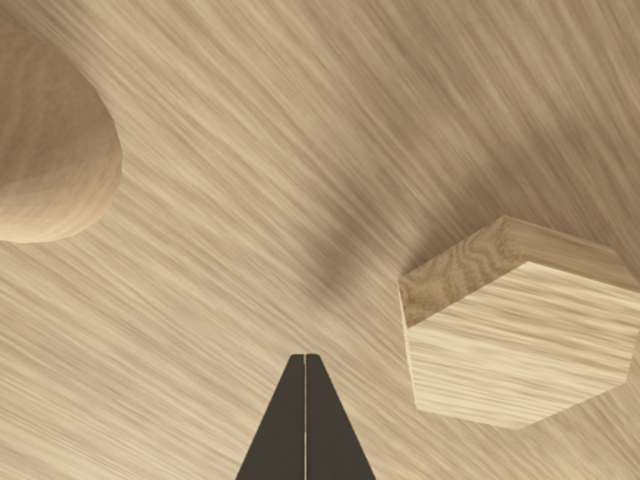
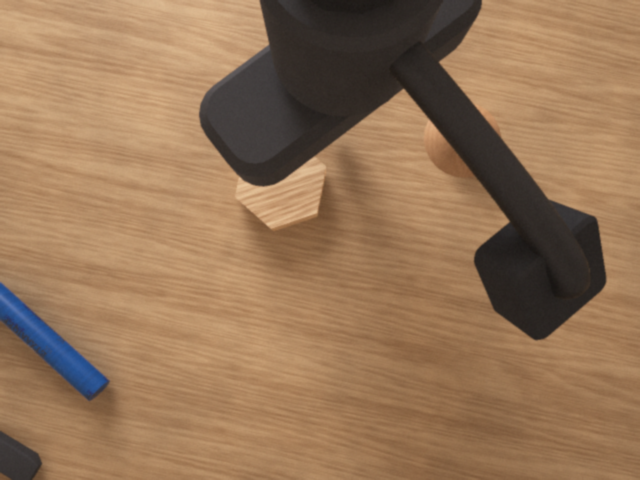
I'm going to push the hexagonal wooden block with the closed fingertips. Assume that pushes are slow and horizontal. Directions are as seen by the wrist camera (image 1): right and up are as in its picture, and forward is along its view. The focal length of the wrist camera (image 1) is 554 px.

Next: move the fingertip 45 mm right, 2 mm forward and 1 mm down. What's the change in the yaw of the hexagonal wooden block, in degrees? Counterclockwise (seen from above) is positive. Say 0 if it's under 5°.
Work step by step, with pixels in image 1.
The push goes from (305, 358) to (469, 361).
In image 1, it goes mostly right.
The center of mass is at (511, 331).
The push's line passes below the center of mass.
Pushing right, below the center of mass, turns it counterclockwise.
Answer: 18

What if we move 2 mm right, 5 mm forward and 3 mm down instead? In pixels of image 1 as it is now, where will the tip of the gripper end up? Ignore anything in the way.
(311, 366)

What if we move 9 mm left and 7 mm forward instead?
(272, 353)

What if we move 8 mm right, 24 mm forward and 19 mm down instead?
(332, 403)

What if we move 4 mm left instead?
(290, 358)

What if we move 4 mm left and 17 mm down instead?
(289, 421)

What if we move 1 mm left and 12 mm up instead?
(303, 314)
